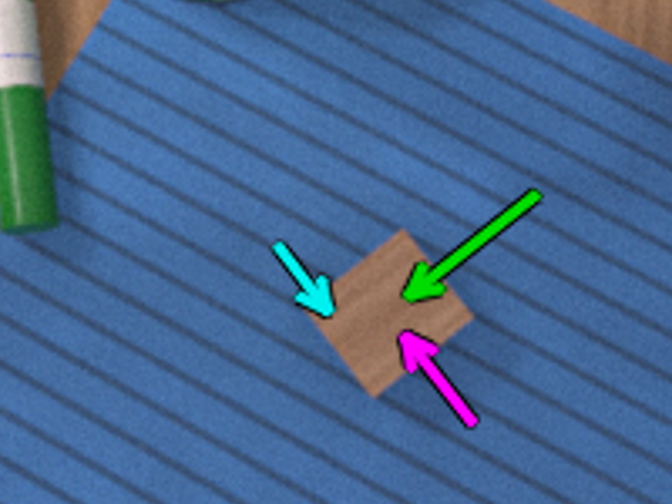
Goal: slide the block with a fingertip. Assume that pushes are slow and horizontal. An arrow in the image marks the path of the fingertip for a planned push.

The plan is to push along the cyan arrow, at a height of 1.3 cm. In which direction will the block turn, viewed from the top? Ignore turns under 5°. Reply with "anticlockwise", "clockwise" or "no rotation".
anticlockwise
